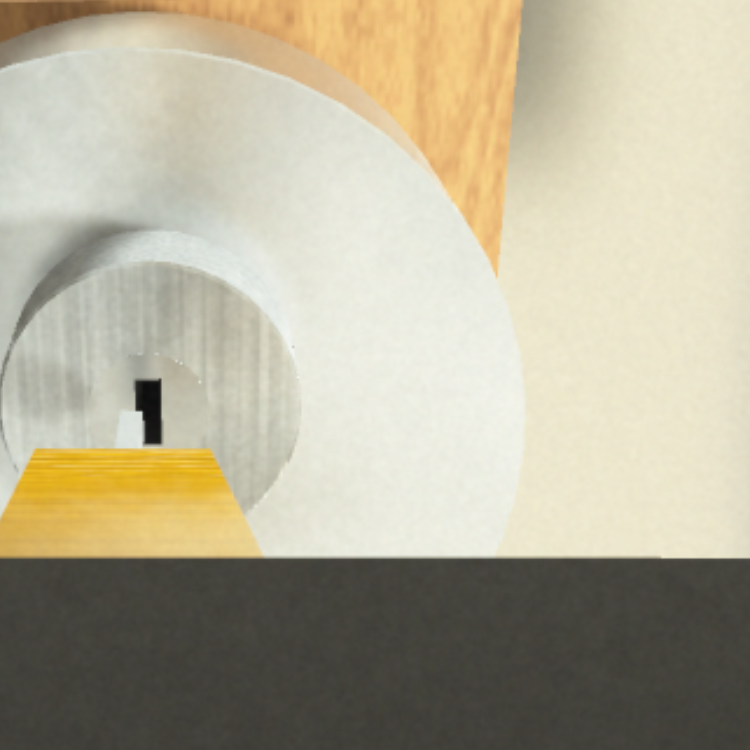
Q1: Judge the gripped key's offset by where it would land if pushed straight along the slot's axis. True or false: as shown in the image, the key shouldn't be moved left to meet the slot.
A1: True
